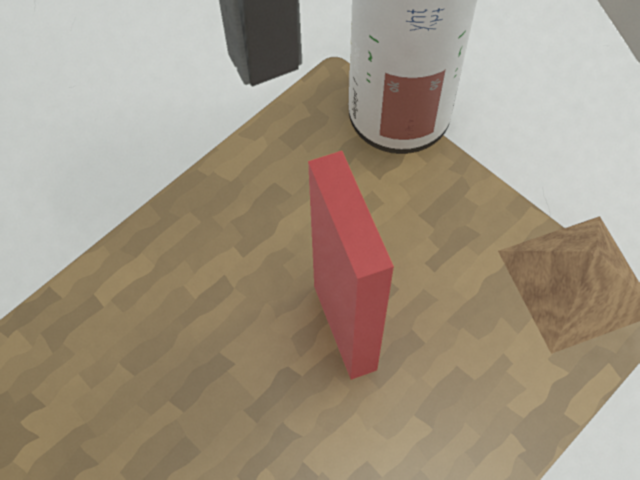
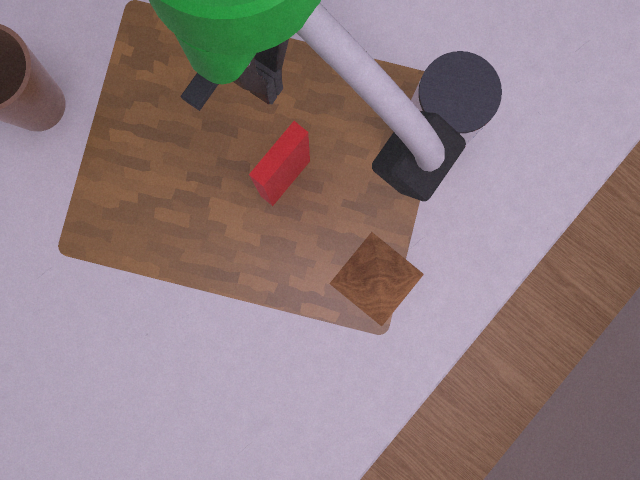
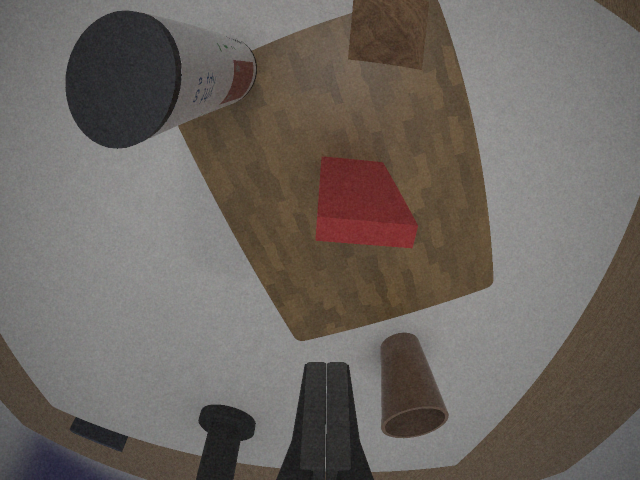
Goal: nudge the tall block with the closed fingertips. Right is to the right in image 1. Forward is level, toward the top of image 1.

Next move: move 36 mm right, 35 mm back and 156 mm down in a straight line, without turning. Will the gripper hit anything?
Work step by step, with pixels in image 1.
Path of the gripper's tip: (265, 59) to (376, 369)
Height above the table: 175 mm to 18 mm
After 72 mm, a finger hits the tall block at (346, 218).
Answer: Yes.
